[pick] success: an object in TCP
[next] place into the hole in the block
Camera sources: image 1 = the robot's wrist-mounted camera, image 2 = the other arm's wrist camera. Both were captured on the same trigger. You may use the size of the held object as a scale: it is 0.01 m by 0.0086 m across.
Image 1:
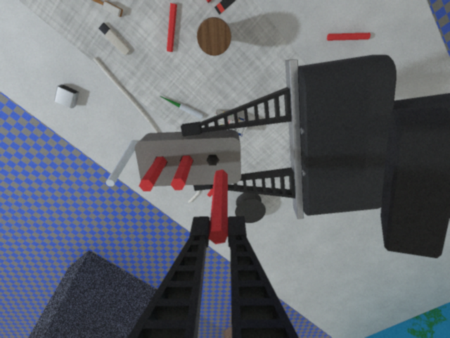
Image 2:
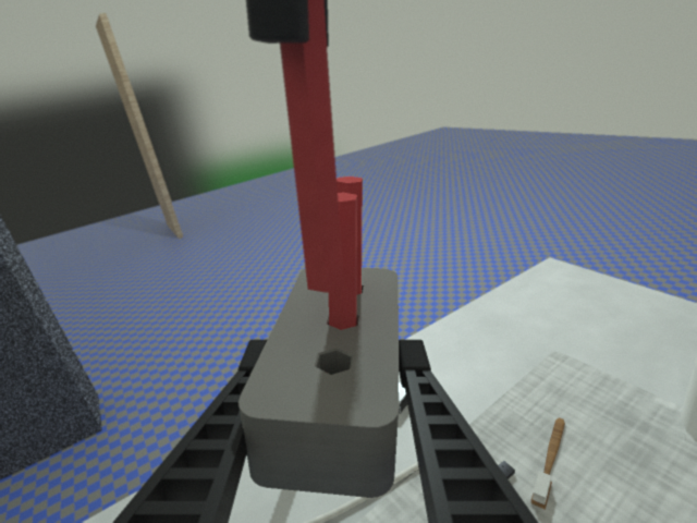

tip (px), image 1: [220, 175]
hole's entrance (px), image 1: [212, 160]
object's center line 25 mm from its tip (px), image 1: [220, 194]
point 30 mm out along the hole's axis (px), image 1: [210, 175]
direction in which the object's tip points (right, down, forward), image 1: [0.00, -0.44, 0.90]
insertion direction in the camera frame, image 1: [0.00, -0.39, 0.92]
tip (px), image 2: [325, 283]
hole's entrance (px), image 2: [334, 360]
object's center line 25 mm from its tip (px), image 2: [316, 179]
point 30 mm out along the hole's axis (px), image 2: [331, 265]
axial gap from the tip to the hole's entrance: 28.7 mm
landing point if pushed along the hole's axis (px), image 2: [328, 377]
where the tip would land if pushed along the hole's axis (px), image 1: [221, 160]
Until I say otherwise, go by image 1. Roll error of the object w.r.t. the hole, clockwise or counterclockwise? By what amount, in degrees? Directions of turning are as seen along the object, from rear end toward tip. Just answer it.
11.4° counterclockwise
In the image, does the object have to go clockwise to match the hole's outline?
Yes.
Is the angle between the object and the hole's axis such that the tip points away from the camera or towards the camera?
towards
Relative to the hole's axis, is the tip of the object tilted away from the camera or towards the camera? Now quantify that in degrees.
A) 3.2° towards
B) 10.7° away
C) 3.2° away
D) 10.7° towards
A
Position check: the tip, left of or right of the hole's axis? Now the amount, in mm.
7.0 mm right
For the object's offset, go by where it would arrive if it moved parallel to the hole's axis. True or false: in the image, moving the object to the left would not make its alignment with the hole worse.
True
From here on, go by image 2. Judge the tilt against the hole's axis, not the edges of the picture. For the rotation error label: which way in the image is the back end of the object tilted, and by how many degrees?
Left, 3.1°
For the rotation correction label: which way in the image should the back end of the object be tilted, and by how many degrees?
Right, 3.1°
